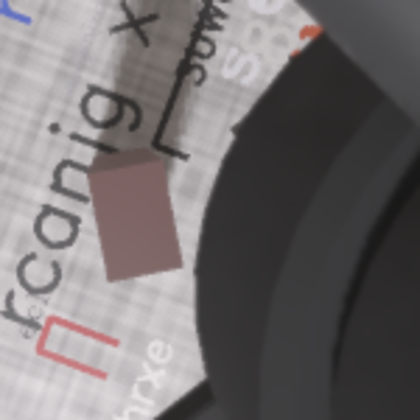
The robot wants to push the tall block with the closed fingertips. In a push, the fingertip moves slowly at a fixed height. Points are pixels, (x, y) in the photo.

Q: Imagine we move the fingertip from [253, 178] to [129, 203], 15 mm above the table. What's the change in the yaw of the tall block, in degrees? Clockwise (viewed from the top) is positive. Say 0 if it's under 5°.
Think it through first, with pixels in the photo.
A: In the photo, it goes mostly left.
The center of mass is at [129, 201]. Projected to the push's height, it's at [127, 191].
The push's line passes below the center of mass.
Pushing left, below the center of mass, turns it clockwise.
Answer: 47
